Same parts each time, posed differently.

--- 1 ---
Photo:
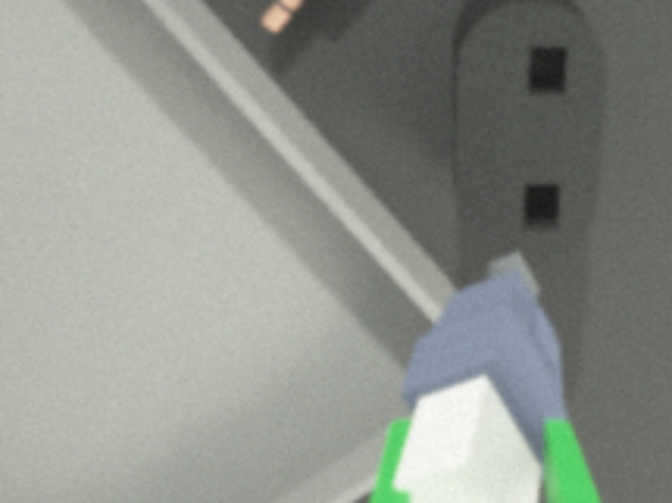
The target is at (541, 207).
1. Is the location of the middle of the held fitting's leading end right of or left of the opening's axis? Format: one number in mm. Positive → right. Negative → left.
-6
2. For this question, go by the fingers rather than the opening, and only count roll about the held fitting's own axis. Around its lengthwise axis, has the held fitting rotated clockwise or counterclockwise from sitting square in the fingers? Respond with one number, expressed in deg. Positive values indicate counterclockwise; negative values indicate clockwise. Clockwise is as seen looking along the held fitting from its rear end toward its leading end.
29
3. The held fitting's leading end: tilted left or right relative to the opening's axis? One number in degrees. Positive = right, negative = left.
10
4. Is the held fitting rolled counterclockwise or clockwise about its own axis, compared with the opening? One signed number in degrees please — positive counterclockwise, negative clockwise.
29
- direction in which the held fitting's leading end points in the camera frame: [0.16, -0.48, 0.86]

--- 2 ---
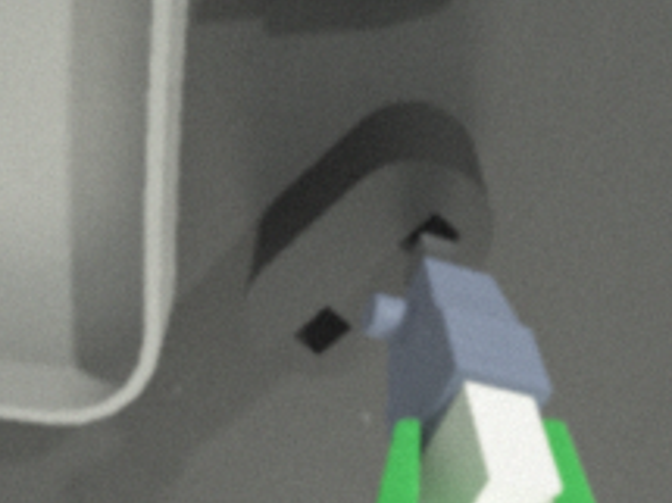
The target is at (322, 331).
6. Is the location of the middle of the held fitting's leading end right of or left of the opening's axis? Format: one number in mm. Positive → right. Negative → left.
16
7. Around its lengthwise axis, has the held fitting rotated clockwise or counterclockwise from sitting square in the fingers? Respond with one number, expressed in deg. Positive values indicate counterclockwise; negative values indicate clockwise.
-24
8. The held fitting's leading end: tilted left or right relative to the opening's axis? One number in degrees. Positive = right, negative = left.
-5
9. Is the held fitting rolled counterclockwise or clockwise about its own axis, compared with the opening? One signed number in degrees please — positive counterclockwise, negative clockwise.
23
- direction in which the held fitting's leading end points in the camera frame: [-0.15, -0.56, 0.81]

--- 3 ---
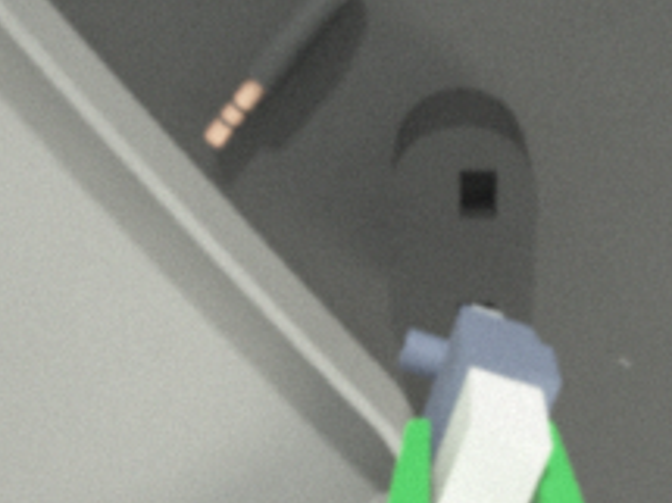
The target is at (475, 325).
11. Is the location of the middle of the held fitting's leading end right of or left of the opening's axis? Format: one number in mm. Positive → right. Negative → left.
1
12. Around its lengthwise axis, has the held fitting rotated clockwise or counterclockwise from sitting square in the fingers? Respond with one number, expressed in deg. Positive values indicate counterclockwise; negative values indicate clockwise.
-19
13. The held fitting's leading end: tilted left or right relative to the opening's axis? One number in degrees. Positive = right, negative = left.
0
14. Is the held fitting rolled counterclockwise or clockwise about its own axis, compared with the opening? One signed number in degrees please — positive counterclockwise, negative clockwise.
-19
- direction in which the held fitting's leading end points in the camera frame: [0.01, -0.26, 0.96]

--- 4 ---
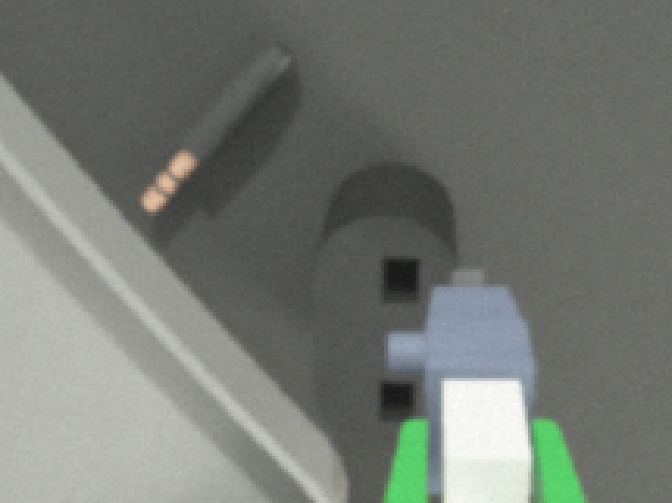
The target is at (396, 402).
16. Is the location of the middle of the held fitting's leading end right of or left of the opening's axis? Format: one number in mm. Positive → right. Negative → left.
11
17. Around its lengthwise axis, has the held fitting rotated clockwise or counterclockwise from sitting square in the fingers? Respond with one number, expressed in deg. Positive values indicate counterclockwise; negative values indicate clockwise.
0
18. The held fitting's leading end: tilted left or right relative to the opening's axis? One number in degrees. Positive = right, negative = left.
-1
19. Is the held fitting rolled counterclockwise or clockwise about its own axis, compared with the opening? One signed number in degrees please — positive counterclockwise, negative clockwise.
2
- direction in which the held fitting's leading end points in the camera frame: [-0.02, -0.42, 0.91]

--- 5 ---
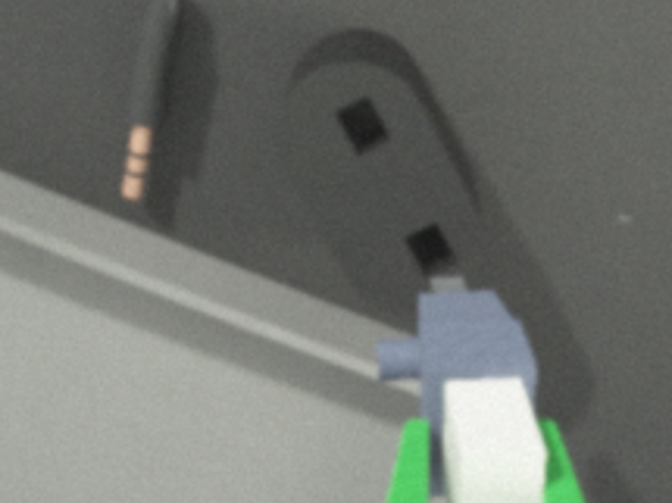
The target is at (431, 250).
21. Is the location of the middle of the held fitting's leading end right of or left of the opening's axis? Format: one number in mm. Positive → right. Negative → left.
2
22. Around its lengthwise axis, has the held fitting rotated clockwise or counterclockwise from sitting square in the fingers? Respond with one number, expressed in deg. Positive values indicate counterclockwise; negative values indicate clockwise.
0
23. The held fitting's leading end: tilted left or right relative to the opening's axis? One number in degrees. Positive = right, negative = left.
-4
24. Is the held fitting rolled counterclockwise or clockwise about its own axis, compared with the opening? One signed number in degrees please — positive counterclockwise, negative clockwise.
-27
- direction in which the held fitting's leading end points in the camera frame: [-0.11, -0.39, 0.91]

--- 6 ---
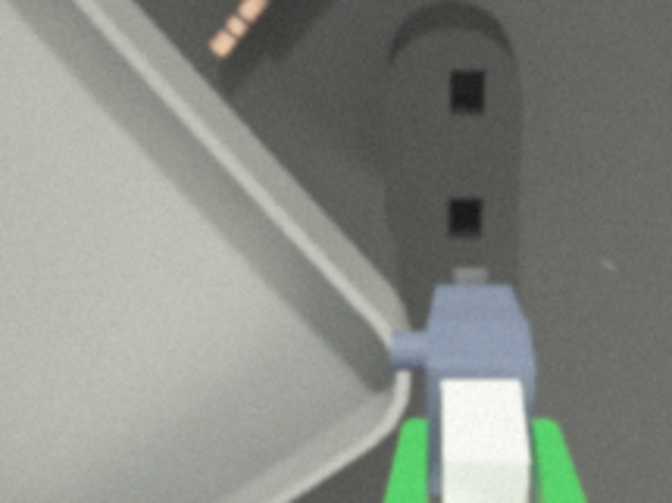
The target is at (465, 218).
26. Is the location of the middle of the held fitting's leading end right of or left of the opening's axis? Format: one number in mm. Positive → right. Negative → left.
0
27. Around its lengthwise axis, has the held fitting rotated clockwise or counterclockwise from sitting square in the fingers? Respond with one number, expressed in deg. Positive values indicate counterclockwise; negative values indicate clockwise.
0
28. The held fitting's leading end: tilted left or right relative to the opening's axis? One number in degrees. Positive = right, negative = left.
0
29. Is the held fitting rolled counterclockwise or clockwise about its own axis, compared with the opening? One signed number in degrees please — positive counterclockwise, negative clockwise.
0
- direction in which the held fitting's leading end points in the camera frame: [-0.01, -0.43, 0.90]

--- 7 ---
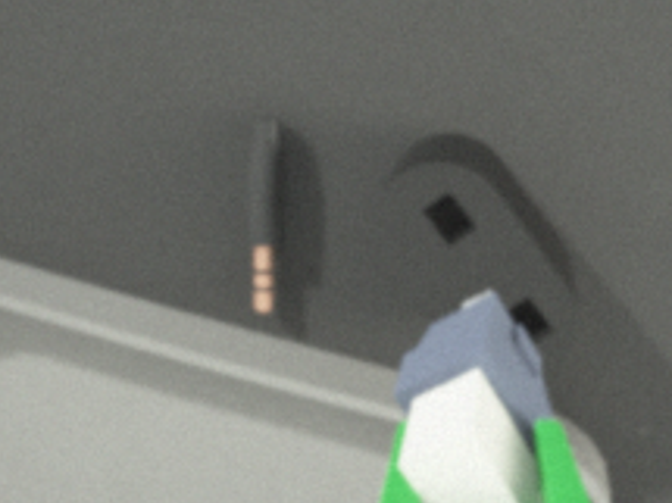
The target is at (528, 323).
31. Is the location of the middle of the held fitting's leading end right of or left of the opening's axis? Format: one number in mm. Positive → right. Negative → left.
-6
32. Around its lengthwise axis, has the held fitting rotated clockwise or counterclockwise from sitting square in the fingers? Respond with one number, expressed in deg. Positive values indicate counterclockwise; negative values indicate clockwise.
31
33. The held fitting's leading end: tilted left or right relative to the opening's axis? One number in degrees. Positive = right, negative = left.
0
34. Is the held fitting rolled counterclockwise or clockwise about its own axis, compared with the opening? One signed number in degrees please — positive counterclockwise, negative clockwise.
-6
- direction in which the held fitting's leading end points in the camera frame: [0.07, -0.33, 0.94]

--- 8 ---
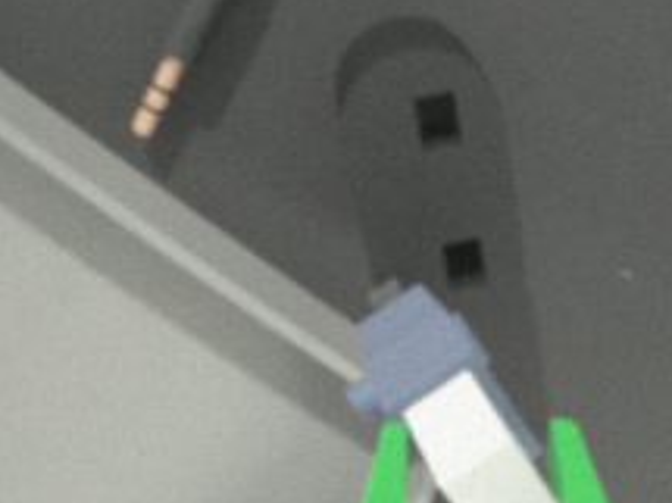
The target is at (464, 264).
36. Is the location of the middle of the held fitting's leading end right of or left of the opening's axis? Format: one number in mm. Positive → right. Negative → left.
-12
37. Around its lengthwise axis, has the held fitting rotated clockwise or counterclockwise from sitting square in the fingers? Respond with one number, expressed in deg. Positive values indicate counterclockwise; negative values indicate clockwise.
31
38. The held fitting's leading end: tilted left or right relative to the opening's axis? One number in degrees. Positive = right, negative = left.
-9
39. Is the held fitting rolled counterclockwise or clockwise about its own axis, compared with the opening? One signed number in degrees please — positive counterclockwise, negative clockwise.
21
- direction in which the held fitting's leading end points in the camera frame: [-0.27, -0.37, 0.89]
